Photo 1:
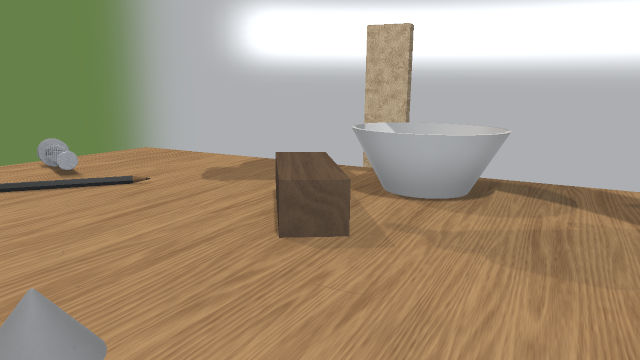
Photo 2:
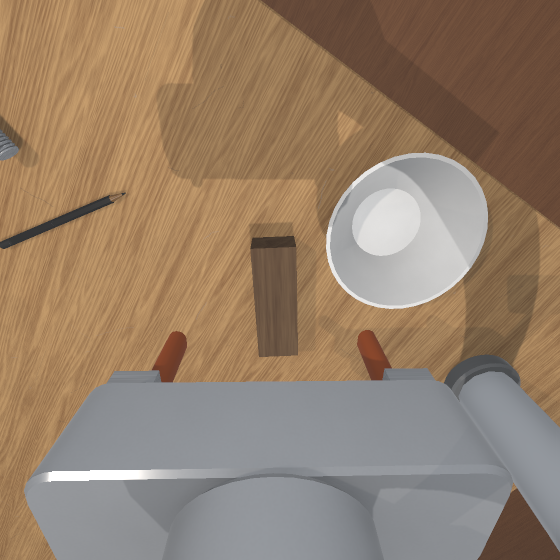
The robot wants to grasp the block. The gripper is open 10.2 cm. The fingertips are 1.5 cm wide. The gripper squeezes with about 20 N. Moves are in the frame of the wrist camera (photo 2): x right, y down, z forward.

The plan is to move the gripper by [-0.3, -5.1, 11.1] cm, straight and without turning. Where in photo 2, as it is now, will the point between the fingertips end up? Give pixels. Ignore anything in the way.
[272, 264]

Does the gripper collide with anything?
Yes.

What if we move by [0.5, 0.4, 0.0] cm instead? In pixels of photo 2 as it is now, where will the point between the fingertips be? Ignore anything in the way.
[280, 347]

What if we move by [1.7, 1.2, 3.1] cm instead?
[297, 349]

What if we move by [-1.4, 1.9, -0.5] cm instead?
[248, 374]

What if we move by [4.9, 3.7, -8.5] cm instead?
[414, 504]
